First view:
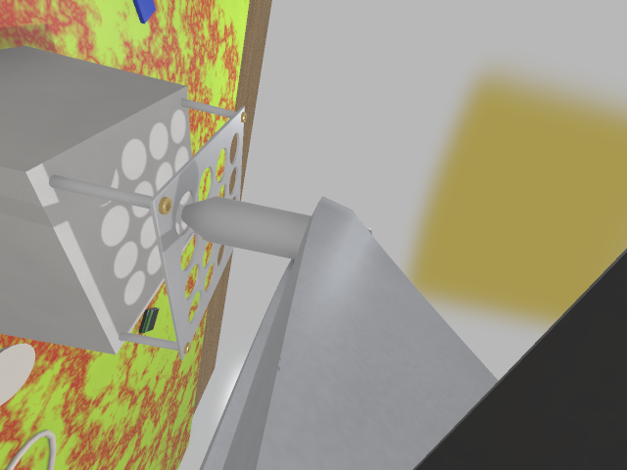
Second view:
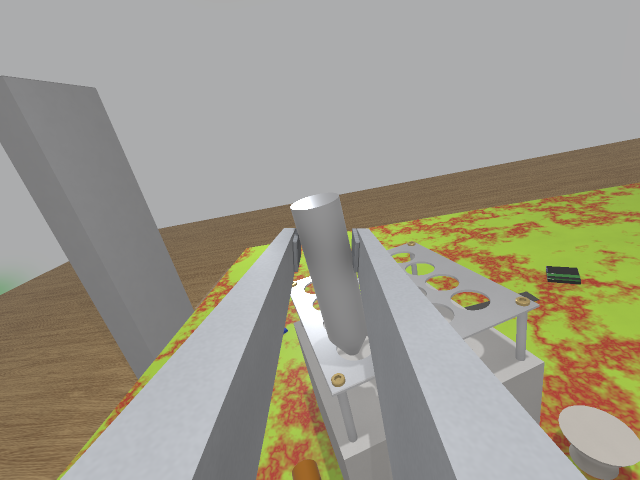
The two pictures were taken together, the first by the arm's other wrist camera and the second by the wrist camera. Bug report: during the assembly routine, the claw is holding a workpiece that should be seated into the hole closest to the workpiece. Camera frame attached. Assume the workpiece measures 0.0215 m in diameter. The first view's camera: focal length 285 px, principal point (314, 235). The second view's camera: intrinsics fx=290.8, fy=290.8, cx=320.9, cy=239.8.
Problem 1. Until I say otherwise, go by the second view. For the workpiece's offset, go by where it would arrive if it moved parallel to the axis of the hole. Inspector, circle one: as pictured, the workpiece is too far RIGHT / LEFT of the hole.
Left
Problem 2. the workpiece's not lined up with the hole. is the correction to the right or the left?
to the right
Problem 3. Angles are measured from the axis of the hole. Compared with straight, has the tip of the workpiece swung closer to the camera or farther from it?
farther
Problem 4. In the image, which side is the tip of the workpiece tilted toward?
Right
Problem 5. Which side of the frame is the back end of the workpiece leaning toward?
Left
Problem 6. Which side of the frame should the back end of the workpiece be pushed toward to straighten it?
Right
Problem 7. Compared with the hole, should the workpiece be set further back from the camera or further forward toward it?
Further back
